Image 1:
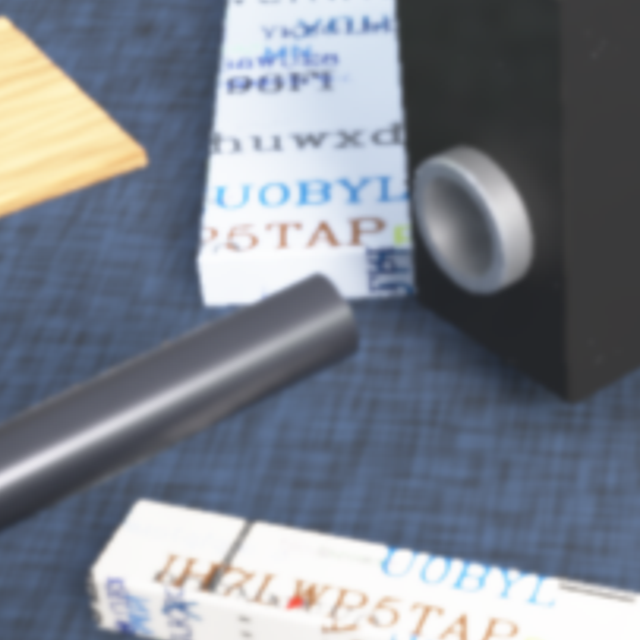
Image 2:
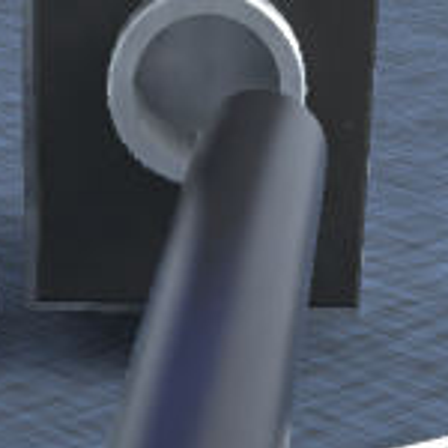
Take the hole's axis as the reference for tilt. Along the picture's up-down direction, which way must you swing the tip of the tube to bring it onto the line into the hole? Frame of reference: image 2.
Downward
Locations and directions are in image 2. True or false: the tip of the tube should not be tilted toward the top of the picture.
True
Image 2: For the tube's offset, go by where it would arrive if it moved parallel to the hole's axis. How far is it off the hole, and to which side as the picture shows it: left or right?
5 mm to the right
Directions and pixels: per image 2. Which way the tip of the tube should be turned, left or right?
It should be turned to the left.
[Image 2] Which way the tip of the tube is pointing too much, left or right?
It points too much to the right.
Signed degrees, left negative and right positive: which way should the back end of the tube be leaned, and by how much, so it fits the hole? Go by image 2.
+7°
